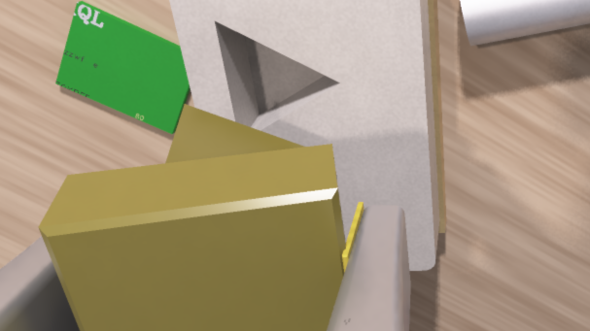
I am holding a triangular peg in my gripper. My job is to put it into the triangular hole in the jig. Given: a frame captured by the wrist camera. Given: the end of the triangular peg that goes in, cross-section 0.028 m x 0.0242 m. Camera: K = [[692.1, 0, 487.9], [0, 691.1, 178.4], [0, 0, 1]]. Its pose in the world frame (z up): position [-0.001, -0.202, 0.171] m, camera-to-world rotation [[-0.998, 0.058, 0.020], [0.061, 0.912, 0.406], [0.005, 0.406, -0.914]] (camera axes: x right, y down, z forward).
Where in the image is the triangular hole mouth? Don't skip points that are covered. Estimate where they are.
(265, 83)
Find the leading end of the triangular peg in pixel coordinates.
(241, 159)
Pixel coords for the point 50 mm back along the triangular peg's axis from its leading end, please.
(222, 315)
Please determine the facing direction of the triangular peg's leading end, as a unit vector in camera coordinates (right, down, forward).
[-0.24, -0.48, 0.84]
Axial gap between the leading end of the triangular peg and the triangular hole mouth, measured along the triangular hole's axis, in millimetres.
17 mm
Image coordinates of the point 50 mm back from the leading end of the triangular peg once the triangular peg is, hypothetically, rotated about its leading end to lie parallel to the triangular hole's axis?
(136, 319)
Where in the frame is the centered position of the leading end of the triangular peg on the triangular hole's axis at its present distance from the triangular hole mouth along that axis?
(242, 114)
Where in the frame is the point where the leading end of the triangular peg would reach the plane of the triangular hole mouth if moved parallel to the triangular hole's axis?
(264, 125)
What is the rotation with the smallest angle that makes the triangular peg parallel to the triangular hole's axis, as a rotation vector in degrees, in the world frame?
[1, 14, -1]
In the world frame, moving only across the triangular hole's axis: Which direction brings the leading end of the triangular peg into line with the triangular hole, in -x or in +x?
-x
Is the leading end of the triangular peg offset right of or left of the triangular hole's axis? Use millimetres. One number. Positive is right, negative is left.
-2
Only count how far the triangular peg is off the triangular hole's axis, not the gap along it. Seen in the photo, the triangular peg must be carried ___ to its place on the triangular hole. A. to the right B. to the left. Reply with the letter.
A
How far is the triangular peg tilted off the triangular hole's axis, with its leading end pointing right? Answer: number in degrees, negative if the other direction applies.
-14
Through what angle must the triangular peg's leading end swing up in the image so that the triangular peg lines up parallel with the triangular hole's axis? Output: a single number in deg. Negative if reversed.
-1
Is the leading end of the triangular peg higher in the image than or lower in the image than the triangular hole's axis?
Lower
